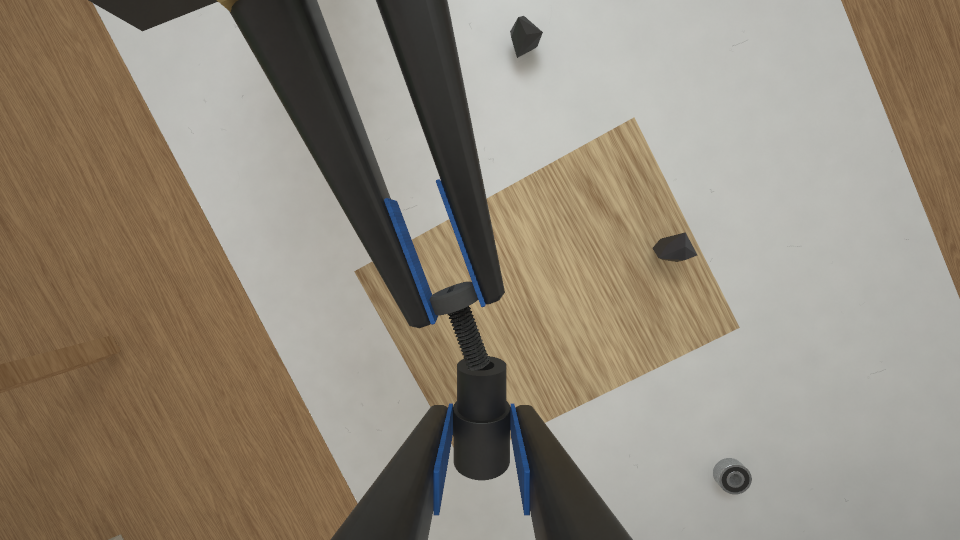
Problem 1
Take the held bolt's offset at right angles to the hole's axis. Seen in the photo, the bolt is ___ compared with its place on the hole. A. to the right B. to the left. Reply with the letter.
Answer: B
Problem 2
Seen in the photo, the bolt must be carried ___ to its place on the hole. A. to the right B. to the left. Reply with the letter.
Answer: A
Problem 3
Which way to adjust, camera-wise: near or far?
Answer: Far.
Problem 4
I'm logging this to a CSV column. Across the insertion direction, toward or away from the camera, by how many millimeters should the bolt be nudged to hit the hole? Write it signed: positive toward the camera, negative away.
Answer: -9.5
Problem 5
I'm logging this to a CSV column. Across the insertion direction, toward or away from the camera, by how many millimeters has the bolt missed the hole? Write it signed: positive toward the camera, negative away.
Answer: 9.5
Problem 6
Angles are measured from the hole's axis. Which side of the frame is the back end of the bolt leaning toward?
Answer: Left
